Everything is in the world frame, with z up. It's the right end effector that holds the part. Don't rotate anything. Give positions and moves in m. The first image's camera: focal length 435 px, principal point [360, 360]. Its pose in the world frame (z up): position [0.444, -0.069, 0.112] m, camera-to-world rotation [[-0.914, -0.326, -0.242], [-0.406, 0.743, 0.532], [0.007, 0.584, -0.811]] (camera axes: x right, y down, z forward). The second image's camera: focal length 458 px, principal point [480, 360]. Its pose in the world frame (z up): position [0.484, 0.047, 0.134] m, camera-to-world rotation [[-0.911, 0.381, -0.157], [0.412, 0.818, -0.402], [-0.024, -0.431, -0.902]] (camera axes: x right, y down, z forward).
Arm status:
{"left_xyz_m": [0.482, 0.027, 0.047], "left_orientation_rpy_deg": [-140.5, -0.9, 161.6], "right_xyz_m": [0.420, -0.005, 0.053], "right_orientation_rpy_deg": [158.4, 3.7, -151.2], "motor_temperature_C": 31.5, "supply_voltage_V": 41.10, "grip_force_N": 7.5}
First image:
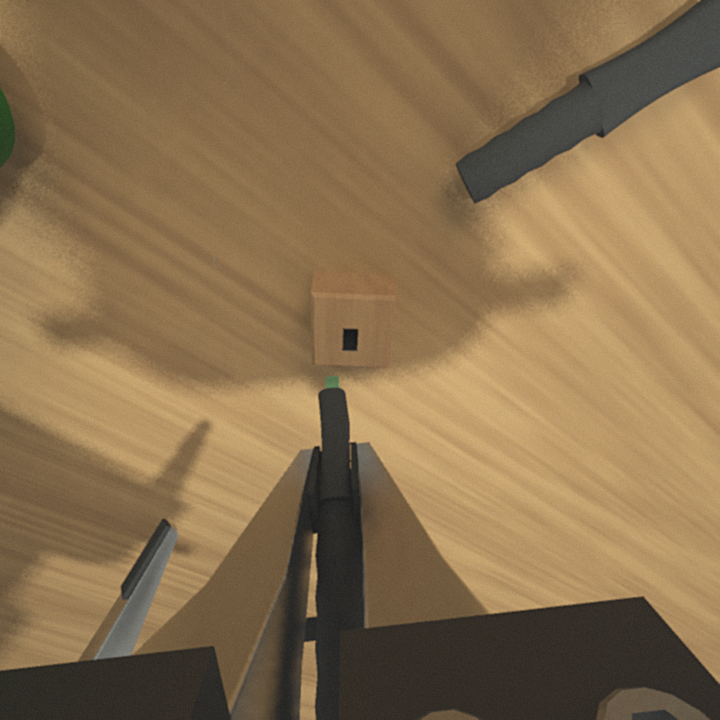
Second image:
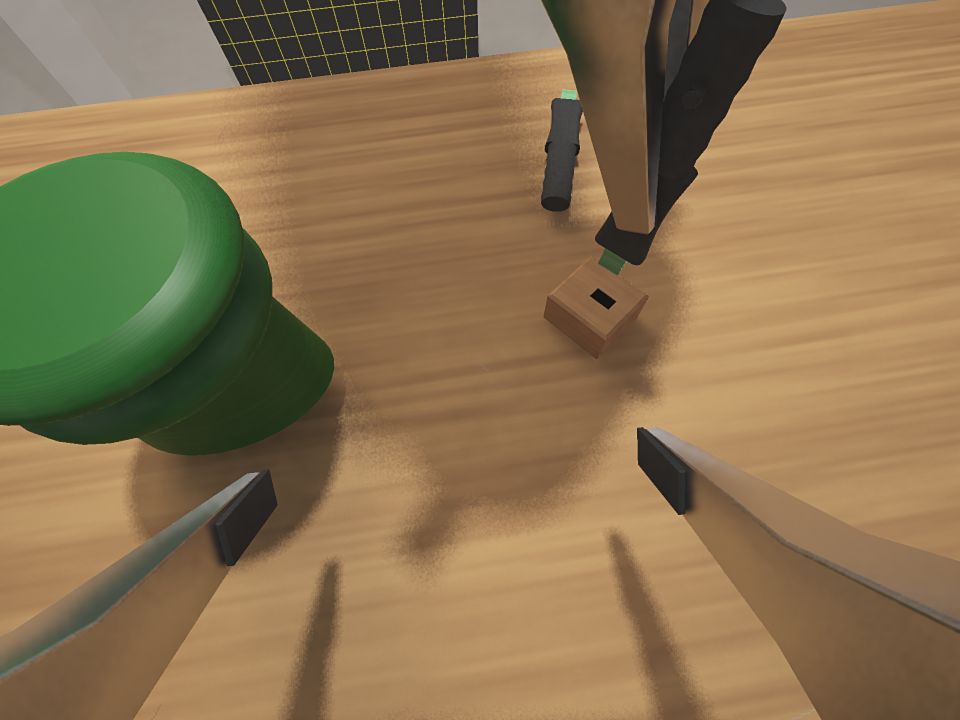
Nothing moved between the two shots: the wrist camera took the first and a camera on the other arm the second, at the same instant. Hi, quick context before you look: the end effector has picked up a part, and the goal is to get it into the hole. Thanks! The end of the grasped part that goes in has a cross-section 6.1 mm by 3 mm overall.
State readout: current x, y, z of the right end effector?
[0.420, -0.005, 0.053]
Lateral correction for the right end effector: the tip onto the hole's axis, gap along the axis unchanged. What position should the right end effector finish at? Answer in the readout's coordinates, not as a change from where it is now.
[0.416, -0.006, 0.053]
